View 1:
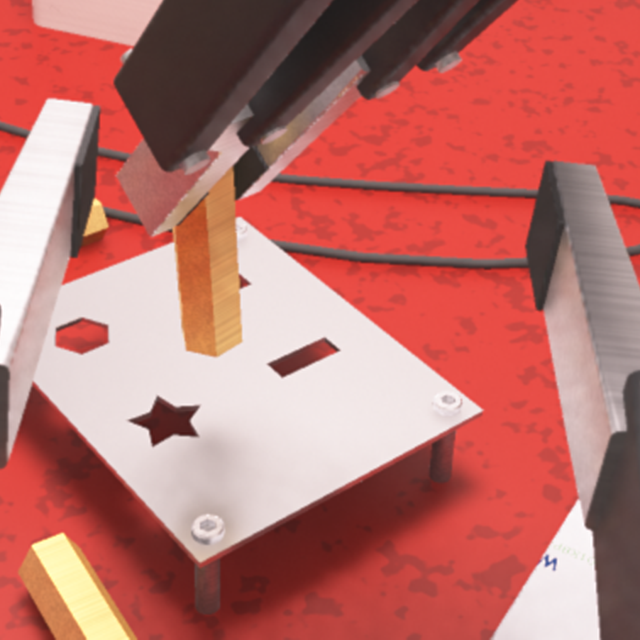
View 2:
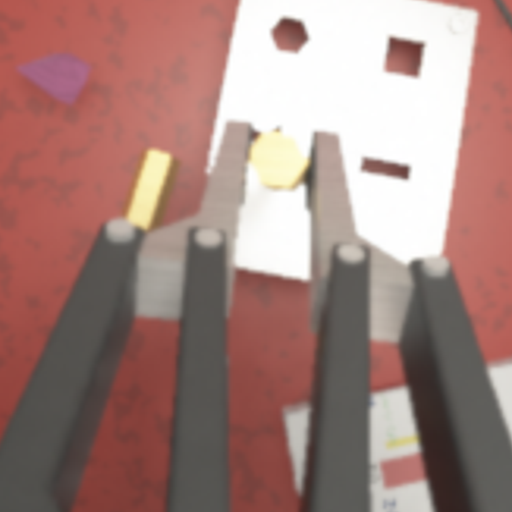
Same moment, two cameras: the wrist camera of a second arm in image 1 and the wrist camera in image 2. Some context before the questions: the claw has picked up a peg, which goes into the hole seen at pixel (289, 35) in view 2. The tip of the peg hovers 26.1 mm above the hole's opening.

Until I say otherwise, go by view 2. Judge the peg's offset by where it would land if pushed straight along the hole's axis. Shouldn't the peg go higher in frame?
Yes

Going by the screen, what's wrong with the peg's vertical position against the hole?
It's low

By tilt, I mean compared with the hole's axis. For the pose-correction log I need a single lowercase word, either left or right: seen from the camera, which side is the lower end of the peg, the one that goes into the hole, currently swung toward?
right

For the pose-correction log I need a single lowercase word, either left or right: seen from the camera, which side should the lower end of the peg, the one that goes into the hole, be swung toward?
left

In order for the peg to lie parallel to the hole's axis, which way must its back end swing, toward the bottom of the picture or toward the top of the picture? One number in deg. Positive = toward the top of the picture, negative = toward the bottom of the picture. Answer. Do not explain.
1

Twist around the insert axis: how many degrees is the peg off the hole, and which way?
4°, counterclockwise
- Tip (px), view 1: [211, 335]
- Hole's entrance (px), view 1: [81, 334]
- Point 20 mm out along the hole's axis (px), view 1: [78, 263]
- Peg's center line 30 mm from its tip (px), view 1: [203, 218]
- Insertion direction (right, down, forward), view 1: [-0.05, 0.85, 0.52]
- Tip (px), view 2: [286, 171]
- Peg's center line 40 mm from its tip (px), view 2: [278, 161]
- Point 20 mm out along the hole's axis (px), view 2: [294, 18]
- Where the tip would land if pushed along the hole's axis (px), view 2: [281, 177]
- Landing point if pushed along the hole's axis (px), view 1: [211, 433]

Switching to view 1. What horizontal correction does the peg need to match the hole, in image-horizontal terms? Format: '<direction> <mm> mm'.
left 27.4 mm

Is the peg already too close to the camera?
Yes

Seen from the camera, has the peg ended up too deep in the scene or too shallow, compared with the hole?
Too shallow
